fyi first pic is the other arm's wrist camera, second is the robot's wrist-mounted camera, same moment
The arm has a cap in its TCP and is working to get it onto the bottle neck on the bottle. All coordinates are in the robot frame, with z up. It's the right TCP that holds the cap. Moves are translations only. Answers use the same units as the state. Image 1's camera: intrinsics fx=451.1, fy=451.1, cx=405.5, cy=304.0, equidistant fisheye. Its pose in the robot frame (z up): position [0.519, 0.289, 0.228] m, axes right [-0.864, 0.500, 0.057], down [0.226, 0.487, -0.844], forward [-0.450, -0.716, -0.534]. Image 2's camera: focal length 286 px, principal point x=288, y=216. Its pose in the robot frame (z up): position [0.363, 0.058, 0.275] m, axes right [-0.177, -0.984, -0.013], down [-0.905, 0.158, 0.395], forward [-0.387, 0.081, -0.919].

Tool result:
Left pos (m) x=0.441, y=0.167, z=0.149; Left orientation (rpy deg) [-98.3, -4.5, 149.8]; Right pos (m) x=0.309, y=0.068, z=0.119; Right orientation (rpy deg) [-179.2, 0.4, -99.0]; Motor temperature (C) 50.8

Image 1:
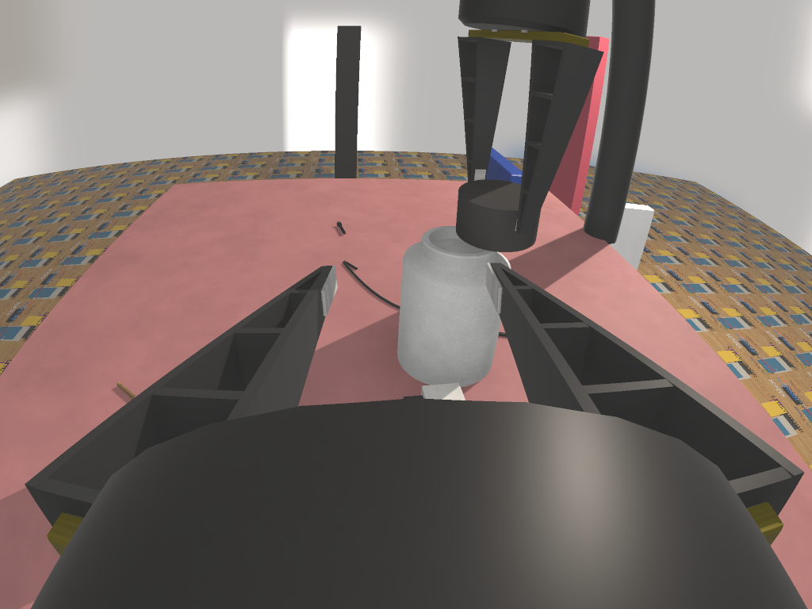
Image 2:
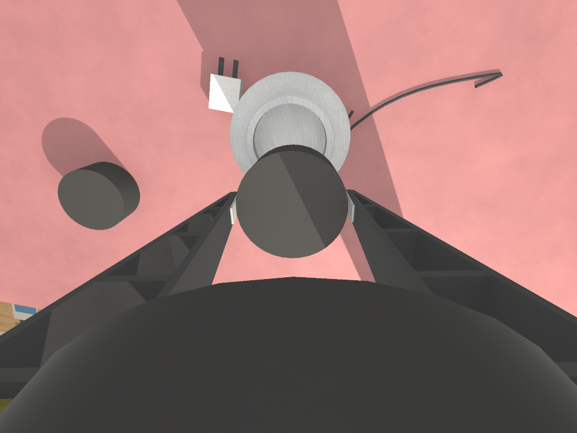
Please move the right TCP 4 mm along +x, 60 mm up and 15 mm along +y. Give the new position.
x=0.313, y=0.083, z=0.179
